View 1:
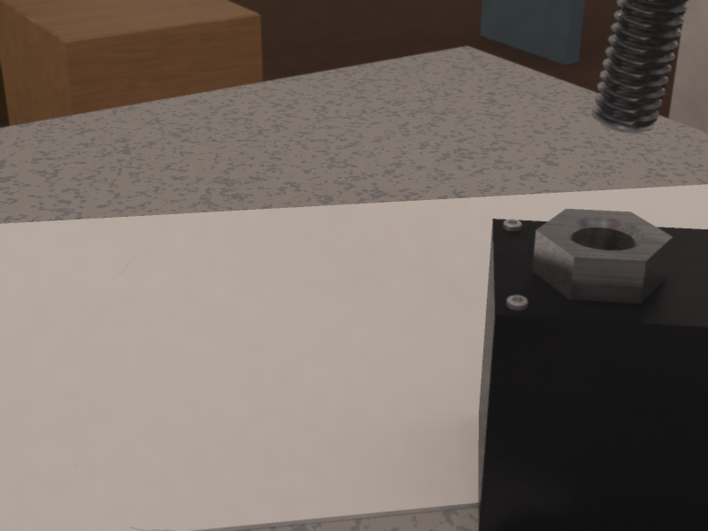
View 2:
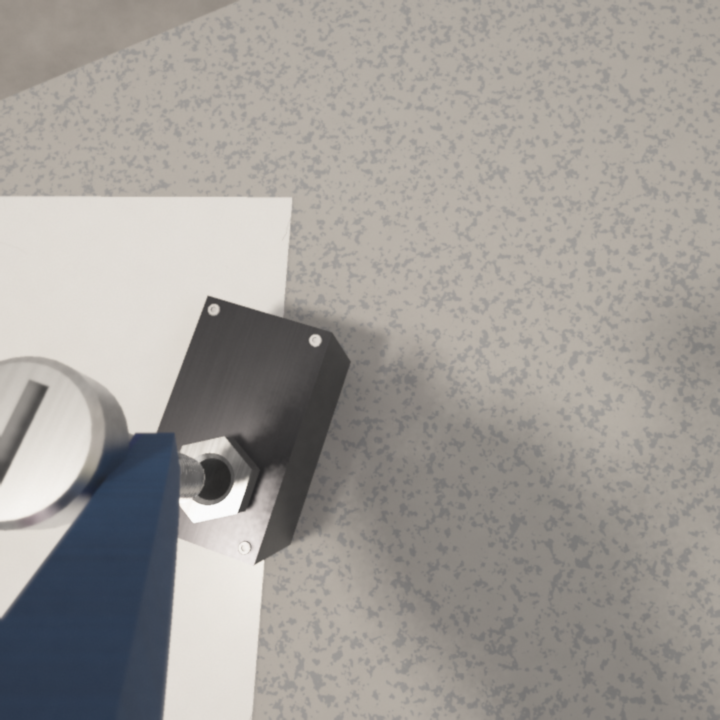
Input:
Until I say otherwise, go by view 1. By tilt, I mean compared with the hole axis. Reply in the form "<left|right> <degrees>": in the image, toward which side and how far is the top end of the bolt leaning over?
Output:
right 7
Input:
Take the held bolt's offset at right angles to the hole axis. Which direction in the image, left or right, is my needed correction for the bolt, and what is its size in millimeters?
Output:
Left, 1 mm
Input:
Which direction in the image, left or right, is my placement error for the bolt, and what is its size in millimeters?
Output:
Right, 1 mm
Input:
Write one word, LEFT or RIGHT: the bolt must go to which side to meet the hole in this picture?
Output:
LEFT
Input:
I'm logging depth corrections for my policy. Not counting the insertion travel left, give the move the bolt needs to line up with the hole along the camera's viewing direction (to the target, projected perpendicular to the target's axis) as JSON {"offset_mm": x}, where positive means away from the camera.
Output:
{"offset_mm": 1}
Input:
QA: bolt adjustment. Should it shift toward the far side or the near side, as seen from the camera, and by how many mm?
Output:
Far side, 1 mm
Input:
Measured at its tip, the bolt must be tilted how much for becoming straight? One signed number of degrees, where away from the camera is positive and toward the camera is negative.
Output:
-3°
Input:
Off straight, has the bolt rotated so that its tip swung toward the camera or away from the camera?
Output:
Away from the camera
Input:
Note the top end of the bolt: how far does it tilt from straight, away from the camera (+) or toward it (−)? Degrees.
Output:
-3°
